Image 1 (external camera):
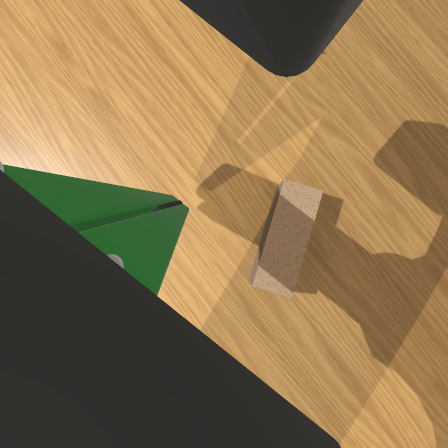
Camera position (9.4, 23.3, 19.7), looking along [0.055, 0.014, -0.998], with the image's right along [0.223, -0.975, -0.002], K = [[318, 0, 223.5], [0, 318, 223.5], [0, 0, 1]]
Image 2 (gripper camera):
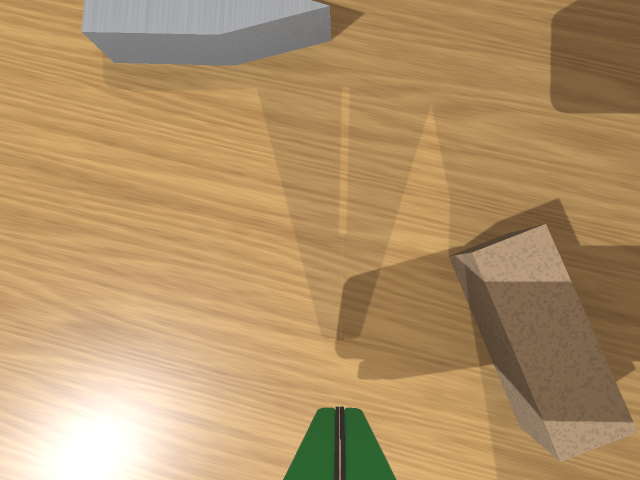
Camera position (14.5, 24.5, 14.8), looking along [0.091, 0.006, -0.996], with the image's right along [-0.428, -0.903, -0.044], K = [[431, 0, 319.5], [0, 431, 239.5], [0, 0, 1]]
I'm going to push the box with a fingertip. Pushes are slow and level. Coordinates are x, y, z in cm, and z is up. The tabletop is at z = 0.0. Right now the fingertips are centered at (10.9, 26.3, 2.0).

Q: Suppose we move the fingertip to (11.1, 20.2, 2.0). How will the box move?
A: It slides, and turns clockwise by about 20° (seen from above).

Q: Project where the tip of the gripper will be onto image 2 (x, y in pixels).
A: (524, 316)

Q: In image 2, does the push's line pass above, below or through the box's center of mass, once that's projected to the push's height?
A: Above it

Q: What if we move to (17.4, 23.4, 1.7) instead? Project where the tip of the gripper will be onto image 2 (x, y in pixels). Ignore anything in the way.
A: (331, 173)

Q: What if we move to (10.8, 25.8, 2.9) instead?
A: (355, 420)

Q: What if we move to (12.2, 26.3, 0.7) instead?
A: (321, 362)
